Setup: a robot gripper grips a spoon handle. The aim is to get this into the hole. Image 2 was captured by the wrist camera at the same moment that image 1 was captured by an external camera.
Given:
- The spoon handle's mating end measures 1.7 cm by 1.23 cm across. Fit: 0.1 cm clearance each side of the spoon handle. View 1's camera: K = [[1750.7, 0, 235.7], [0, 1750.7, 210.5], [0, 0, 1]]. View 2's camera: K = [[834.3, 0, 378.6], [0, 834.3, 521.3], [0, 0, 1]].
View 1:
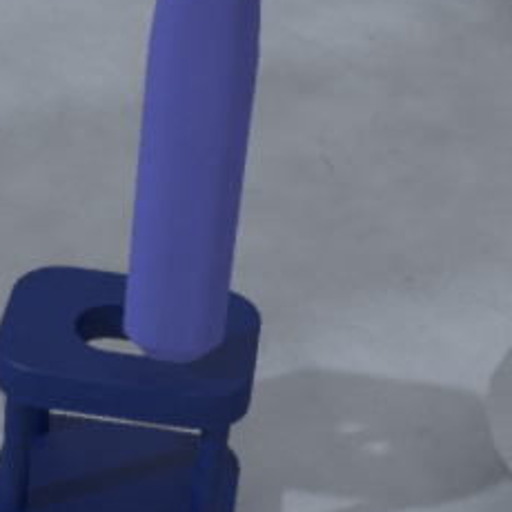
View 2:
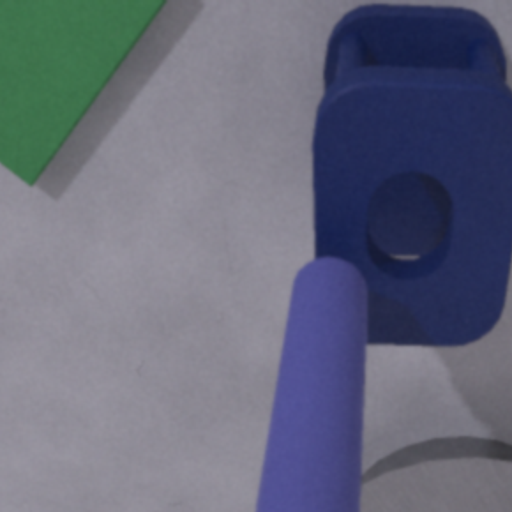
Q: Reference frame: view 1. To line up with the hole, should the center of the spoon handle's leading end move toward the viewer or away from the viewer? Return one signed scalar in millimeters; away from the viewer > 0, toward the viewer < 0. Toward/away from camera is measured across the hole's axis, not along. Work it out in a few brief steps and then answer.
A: View 1: leading end at [171, 348], hole at [127, 329]
View 2: leading end at [331, 292], hole at [409, 228]
Let g be the gap along the axis, d the offset away from view 1's camera, and s the offset to the right in view 1
s ≈ 7.8 mm
In view 1 it looks -2.6 mm out along the axis: 0.82 g + 0.57 d - 0.01 s = -2.6
In view 2 it looks -13.6 mm across the axis (right is positive): 1.0 d - 0.03 s = -13.6
Solving: g = 6.2 mm, d = -13.4 mm
So: 13.4
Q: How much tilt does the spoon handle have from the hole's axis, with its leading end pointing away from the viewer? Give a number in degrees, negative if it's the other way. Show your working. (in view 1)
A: Leading end at [171, 348]
50 mm back along its center line: [199, 87]
If it were straight, that would be at [201, 86]
The difference has a component of 0.8 px toward the viewer
At about 2.94 px/mm, that's 0.8 / 2.94 = 0.3 mm
Its rear end leans asin(0.3 / 50) = 0° that way
So: 0
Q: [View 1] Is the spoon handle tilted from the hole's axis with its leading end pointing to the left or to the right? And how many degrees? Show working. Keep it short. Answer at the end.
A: Leading end at [171, 348]
50 mm back along its center line: [199, 87]
If it were straight, that would be at [201, 86]
The difference has a component of 1.6 px to the left
At about 6.47 px/mm, that's 1.6 / 6.47 = 0.2 mm
Its rear end leans asin(0.2 / 50) = 0° that way
So: 0°
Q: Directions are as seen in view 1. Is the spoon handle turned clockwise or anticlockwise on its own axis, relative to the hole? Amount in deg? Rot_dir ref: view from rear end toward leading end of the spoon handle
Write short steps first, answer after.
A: Across its leading end, its midline runs from [141, 345] to [201, 352]
Matched to the hole, that would run from [141, 344] to [201, 352]
So it's rolled about 2° anticlockwise
So: Anticlockwise, 2°
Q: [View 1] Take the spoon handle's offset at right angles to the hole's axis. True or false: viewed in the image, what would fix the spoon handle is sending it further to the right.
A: False
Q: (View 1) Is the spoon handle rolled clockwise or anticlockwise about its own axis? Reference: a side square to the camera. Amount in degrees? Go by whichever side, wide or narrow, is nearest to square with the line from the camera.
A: Clockwise, 1°
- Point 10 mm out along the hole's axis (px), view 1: [132, 282]
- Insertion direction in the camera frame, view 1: [-0.11, 0.85, 0.51]
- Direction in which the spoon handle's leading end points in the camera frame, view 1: [-0.11, 0.85, 0.52]
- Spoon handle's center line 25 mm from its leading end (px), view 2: [323, 379]
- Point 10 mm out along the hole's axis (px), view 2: [410, 257]
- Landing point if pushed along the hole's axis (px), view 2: [333, 273]
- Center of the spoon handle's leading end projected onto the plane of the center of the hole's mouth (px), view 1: [168, 378]
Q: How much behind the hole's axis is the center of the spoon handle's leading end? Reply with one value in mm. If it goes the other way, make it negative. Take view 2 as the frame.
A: 8.7
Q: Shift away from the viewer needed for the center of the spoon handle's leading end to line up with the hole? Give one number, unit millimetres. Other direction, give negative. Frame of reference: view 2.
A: -8.7
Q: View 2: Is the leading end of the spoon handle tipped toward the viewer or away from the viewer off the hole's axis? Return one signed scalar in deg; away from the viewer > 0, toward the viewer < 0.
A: 0
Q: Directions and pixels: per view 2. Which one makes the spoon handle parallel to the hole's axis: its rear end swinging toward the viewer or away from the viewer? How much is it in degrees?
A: 0°
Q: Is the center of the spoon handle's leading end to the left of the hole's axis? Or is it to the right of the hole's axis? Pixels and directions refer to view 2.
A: Left
